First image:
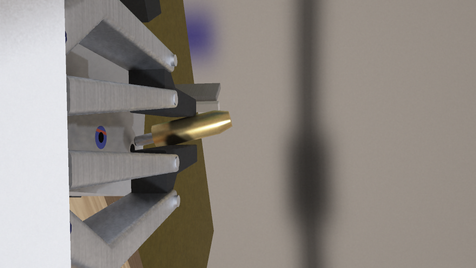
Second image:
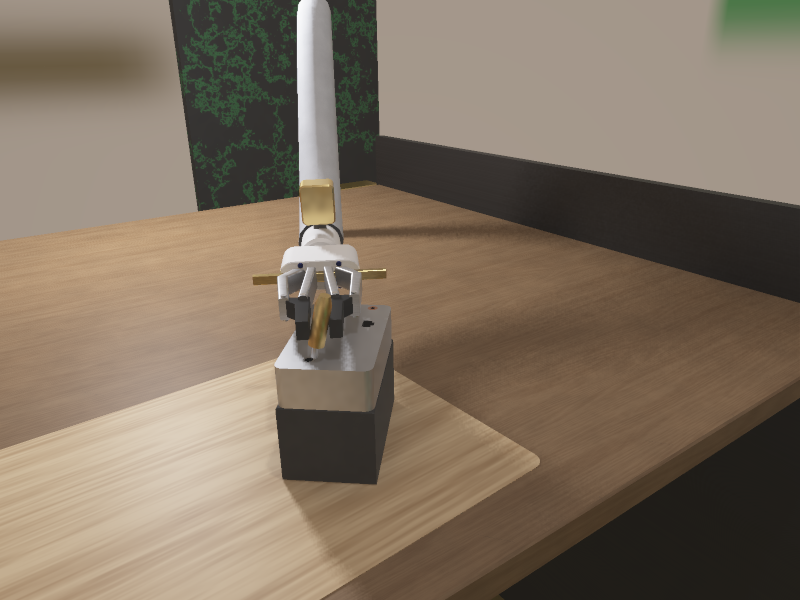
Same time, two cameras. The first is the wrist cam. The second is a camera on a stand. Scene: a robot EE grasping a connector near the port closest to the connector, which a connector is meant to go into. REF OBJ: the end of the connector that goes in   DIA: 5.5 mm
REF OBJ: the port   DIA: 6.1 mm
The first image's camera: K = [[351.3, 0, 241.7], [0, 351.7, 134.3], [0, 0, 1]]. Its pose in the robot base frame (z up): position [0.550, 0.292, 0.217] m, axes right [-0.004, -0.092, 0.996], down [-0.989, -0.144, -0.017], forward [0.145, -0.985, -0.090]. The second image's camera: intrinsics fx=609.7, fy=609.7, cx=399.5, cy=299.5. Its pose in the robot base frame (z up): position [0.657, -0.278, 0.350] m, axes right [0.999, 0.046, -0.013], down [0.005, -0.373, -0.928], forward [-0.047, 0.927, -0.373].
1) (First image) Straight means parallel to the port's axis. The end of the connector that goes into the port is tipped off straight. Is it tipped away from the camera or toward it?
toward

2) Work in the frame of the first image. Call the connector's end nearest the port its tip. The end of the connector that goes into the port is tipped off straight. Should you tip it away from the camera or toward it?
away

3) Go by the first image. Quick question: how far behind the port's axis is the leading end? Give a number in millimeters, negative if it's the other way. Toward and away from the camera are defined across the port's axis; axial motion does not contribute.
-0.2

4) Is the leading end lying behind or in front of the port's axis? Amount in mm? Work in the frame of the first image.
0.2 mm in front

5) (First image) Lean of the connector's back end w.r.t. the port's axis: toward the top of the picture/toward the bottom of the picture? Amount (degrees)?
13 degrees up

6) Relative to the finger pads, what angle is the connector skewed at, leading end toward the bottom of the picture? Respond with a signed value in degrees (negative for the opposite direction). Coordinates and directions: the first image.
13
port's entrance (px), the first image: x=132, y=149
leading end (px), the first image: x=135, y=142
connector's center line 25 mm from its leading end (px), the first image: x=182, y=130
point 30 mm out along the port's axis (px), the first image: x=189, y=148
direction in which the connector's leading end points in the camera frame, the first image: [-0.97, 0.23, 0.04]
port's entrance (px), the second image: x=308, y=359
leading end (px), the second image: x=314, y=357
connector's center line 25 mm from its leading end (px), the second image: x=319, y=327
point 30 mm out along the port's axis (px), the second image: x=305, y=322
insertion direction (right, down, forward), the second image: [0.01, 0.93, 0.37]
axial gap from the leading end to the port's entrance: 1.6 mm
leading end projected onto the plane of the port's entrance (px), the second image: x=314, y=359
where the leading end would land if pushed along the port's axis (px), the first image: x=132, y=142

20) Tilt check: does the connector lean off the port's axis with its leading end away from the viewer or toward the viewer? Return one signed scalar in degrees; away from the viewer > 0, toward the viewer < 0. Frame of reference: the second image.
4

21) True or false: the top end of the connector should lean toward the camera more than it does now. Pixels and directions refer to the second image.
False
